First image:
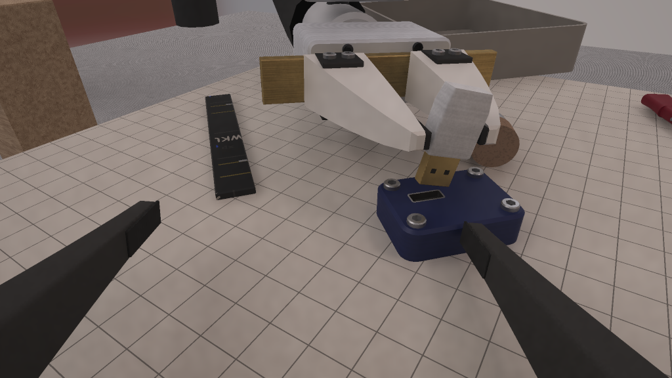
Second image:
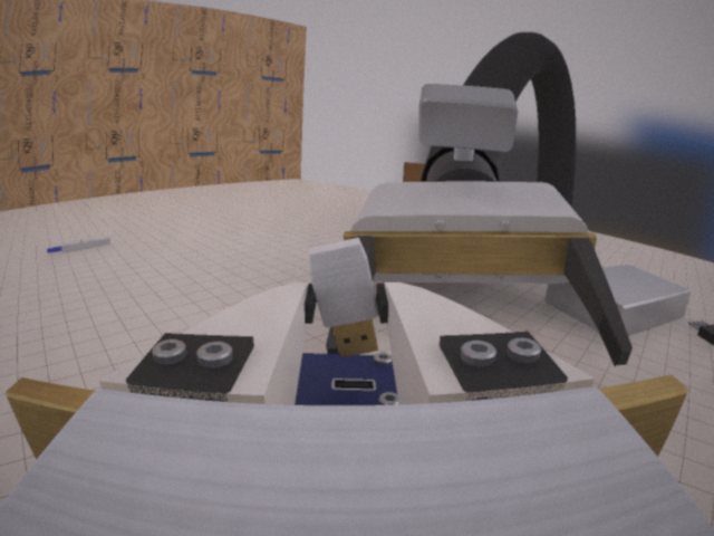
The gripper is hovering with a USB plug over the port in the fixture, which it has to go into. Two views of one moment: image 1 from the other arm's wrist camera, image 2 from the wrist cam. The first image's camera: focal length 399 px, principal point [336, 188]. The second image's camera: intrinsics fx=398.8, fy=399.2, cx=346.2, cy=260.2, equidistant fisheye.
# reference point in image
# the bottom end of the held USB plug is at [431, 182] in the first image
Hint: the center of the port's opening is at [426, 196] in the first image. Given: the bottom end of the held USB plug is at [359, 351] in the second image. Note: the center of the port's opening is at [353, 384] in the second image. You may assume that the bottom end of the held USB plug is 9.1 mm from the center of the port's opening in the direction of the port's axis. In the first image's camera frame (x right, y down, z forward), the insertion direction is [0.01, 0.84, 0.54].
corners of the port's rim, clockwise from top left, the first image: [408, 194], [438, 190], [443, 197], [413, 201]
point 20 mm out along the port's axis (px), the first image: [432, 148]
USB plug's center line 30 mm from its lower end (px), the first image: [463, 101]
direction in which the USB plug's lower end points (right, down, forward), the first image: [-0.23, 0.85, 0.47]
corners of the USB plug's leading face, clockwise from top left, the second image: [340, 351], [377, 344], [378, 351], [340, 358]
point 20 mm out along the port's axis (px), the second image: [357, 327]
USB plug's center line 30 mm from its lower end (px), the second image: [337, 261]
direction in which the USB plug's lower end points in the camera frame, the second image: [0.21, 0.93, 0.29]
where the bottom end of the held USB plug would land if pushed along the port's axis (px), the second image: [357, 375]
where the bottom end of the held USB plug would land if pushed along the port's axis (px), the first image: [428, 204]
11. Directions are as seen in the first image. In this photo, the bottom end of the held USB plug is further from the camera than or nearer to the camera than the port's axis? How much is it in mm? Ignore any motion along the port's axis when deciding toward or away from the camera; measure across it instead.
nearer, 5 mm
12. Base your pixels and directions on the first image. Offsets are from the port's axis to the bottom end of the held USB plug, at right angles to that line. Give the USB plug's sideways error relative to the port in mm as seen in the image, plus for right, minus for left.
+1 mm
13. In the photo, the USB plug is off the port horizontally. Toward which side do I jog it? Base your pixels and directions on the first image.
The left side
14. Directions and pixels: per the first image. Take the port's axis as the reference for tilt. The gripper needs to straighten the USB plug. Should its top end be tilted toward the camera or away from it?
toward
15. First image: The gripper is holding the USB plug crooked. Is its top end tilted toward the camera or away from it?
away
